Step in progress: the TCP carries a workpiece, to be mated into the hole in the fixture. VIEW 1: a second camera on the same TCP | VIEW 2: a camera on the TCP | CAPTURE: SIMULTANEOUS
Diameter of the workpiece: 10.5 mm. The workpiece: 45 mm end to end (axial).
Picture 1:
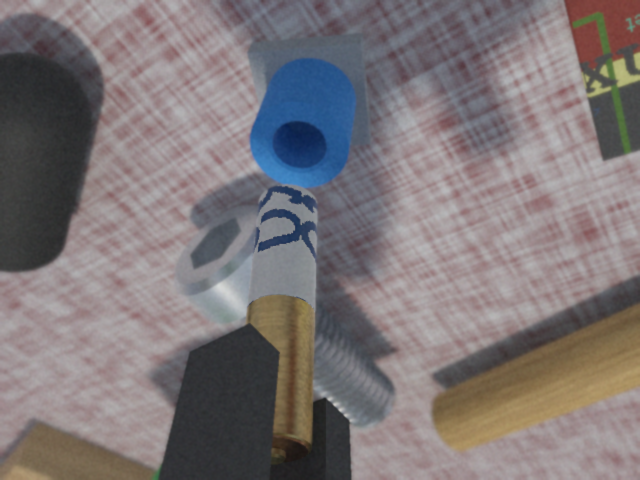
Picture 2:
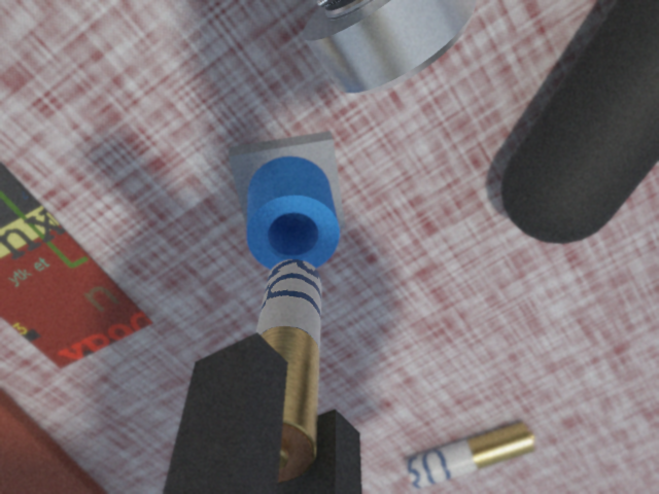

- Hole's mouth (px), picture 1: (298, 147)
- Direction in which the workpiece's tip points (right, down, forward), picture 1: [0.01, -0.77, 0.64]
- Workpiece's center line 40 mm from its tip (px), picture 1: (273, 420)
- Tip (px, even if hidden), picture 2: (294, 282)
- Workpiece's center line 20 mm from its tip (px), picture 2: (287, 342)
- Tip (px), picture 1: (288, 203)
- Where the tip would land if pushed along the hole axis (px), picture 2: (290, 234)
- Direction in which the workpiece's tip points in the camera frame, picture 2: [0.01, -0.43, 0.90]
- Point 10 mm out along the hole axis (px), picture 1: (291, 176)

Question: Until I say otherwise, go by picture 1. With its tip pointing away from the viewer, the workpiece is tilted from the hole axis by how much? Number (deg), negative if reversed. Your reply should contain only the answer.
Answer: -7

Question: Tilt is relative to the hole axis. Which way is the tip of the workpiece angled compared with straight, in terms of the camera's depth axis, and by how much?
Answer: Toward the camera, 7°
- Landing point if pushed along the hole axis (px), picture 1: (301, 149)

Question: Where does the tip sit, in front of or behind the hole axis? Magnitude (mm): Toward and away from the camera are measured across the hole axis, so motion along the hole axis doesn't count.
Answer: Behind, 0.4 mm
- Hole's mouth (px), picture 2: (293, 236)

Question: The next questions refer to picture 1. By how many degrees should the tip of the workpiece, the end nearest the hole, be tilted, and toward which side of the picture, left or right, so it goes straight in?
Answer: 8° to the right

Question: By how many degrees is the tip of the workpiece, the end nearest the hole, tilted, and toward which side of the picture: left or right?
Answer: 8° to the left

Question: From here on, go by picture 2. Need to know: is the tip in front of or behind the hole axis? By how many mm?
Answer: In front, 0.6 mm

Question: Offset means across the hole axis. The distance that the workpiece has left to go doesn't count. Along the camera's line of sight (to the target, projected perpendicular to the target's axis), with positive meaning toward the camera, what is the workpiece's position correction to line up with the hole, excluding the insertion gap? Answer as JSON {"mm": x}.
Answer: {"mm": -0.6}
